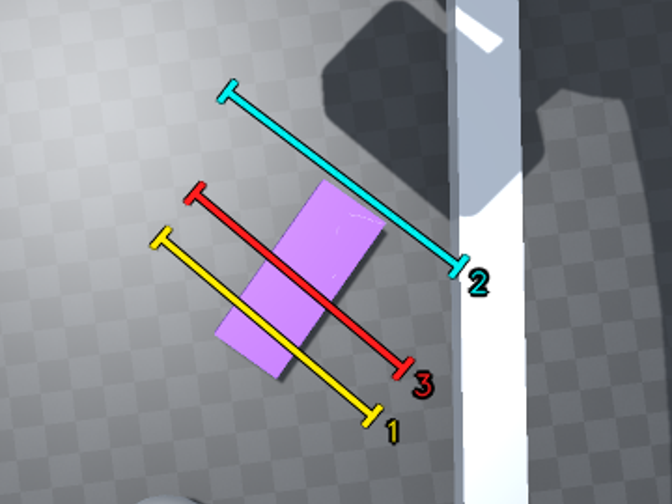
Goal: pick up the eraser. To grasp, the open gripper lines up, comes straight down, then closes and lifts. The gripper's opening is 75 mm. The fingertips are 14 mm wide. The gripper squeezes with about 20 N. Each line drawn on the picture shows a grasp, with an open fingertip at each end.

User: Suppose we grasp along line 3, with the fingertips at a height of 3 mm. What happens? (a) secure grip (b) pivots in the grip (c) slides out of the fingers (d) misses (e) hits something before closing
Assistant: a
